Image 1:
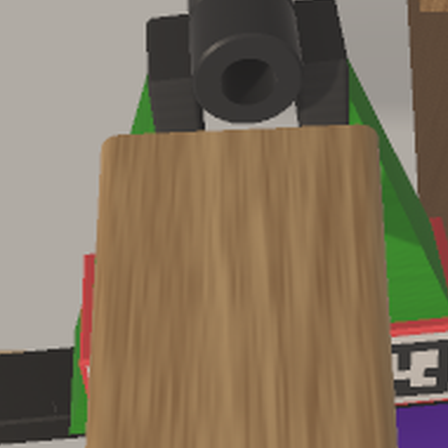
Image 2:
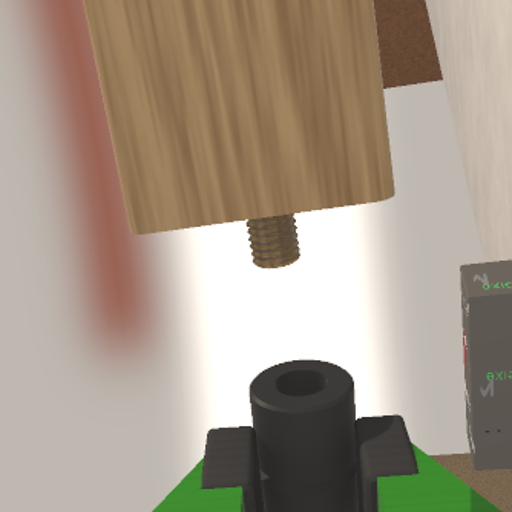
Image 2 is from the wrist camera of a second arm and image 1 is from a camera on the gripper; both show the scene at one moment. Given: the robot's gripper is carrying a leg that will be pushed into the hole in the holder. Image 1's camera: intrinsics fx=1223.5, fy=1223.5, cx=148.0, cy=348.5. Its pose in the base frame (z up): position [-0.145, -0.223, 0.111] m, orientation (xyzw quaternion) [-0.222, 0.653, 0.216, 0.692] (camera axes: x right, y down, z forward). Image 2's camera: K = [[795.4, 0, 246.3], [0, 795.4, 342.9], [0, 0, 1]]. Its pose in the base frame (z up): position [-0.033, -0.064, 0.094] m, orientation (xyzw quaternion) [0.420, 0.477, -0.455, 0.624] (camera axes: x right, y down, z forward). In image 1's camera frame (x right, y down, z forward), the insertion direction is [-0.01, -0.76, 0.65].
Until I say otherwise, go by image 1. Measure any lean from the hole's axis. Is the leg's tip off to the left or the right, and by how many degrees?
The right, 3°
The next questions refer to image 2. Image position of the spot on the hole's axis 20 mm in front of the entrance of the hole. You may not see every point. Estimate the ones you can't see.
(288,234)
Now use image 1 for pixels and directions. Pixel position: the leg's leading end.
(241,163)
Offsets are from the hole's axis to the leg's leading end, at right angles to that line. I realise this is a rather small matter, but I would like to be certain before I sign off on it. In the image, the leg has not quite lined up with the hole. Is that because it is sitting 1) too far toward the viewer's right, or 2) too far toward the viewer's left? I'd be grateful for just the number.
2
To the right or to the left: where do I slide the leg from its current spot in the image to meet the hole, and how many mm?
To the right, 1.6 mm
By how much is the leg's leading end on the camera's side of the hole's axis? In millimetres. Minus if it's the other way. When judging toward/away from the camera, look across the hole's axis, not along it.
1.5
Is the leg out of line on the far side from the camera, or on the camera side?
On the camera side, 1.5 mm.
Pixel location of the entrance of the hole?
(248,82)
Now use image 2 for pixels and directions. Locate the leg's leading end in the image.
(276,259)
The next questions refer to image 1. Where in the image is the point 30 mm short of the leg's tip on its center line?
(243,376)
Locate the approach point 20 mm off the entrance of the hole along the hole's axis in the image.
(259,193)
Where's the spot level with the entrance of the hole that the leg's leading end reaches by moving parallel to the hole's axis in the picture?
(233,73)
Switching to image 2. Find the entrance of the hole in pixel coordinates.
(300,382)
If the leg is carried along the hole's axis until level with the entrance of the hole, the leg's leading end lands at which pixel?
(287,378)
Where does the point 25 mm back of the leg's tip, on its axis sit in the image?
(242,43)
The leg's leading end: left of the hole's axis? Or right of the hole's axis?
left
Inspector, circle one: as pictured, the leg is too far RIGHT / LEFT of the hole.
Left
